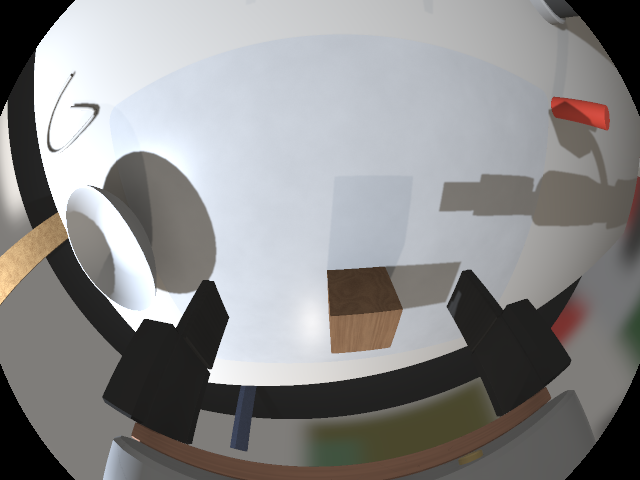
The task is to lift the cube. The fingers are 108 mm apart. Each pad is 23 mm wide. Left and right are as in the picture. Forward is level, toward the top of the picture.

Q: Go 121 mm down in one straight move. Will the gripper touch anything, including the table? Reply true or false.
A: true
